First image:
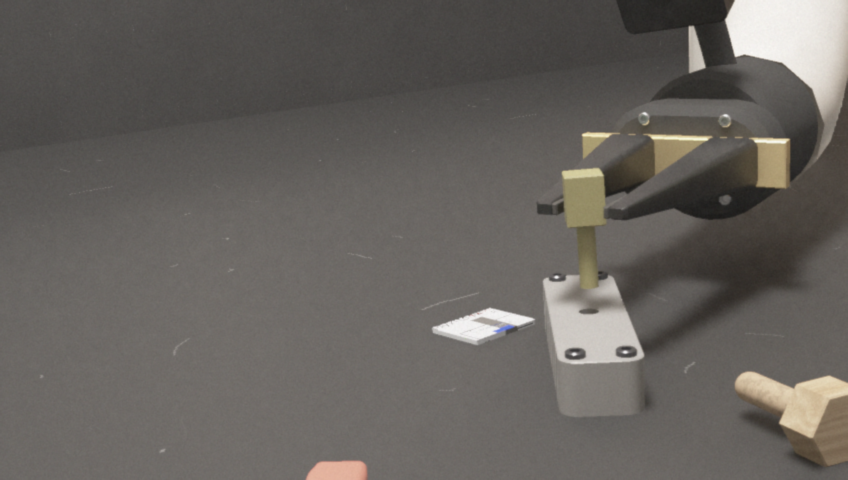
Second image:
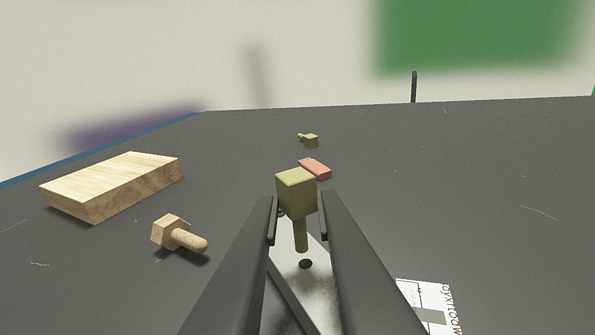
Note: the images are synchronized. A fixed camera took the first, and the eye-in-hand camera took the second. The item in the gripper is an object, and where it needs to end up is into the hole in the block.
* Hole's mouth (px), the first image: (588, 311)
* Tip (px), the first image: (589, 286)
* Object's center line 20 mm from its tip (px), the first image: (585, 230)
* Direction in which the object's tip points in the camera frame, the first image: [0.09, 0.97, 0.21]
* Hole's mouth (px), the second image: (305, 263)
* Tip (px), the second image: (301, 248)
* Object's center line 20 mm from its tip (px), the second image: (298, 214)
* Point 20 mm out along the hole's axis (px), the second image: (300, 231)
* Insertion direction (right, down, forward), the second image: [0.12, 0.90, 0.41]
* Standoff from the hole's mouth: 9 mm
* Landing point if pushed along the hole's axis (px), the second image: (303, 263)
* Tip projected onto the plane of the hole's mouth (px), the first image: (590, 312)
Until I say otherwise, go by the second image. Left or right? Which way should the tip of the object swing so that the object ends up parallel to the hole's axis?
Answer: Right
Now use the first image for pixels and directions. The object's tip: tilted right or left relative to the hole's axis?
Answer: Right
